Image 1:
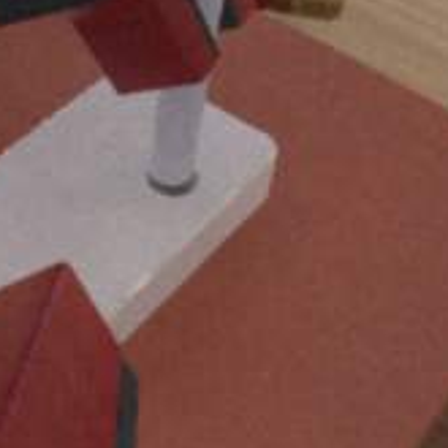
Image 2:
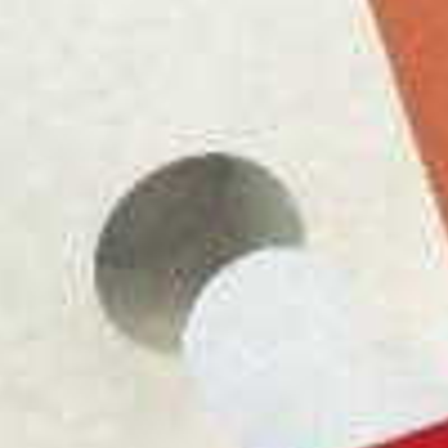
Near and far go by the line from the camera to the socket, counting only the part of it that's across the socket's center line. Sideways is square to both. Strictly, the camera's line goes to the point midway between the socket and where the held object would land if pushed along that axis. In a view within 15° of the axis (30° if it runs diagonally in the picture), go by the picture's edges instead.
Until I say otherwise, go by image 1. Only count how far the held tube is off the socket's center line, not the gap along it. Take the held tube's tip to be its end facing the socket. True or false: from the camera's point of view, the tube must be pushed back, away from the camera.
True

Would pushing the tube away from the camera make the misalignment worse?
No

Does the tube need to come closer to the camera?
No.
